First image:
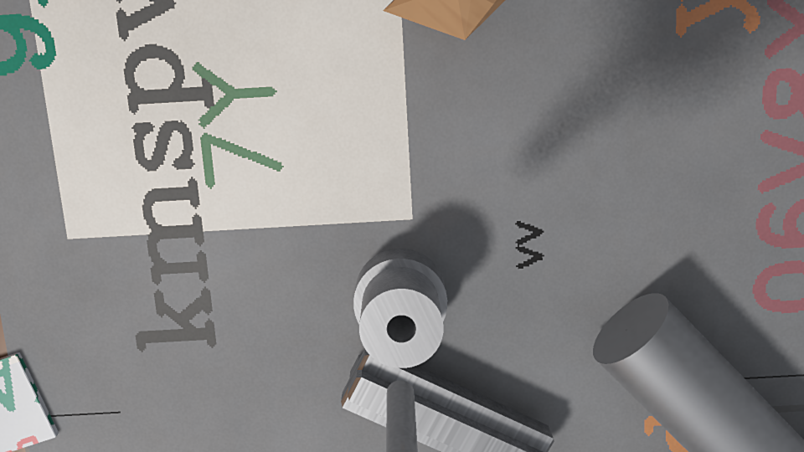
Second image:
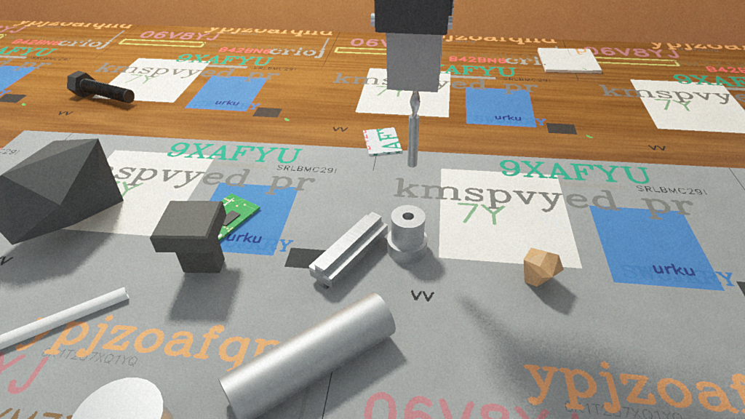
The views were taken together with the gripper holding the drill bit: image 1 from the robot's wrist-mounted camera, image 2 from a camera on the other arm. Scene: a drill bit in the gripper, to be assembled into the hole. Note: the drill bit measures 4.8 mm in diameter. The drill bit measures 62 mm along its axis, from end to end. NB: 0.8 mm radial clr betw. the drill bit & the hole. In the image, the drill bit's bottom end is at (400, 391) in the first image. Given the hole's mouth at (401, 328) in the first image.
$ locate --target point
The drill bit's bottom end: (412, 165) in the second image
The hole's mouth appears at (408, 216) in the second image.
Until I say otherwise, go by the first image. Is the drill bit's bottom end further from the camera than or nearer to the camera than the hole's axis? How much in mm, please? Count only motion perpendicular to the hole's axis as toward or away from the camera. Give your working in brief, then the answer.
The first image: leading end at (400, 391), hole at (401, 328)
The second image: leading end at (412, 165), hole at (408, 216)
Let g be the gap along the axis, d the offset away from the first image's camera, and s the offset to the right in the first image
s ≈ -0.6 mm
In the first image it looks 11.0 mm out along the axis: 0.36 g + 0.93 d = 11.0
In the second image it looks 25.2 mm out along the axis: 0.75 g + 0.05 d - 0.66 s = 25.2
Solving: g = 33.1 mm, d = -1.0 mm
So: 1.0 mm nearer
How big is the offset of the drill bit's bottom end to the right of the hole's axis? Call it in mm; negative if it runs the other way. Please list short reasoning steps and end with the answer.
Leading end at (400, 391), hole at (401, 328)
Gap along the axis ≈ 33.2 mm
Pushed straight in, it lands at (398, 324)
Its miss has a component of 2.5 px to the left
Scale that way ≈ 4.6 px/mm
Offset = 2.5 / 4.6 = 0.5 mm
So: -0.5
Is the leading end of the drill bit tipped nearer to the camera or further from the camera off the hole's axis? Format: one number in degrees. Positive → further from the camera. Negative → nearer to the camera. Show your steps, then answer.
If it were straight, the drill bit would be seen about 25° from end-on
It's seen about 25° from end-on
Its rear end leans 25 - 25 = 0°
So: 0
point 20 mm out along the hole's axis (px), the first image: (402, 366)
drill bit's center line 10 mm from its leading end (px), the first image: (401, 418)
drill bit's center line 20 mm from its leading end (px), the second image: (413, 130)
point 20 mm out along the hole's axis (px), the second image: (409, 187)
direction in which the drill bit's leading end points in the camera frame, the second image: [0.02, 0.76, 0.66]
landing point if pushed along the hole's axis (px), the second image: (410, 215)
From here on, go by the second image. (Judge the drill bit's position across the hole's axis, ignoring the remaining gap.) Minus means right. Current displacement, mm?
-1.0 mm
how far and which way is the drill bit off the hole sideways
1.0 mm right
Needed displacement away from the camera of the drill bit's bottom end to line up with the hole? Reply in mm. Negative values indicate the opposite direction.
-0.5
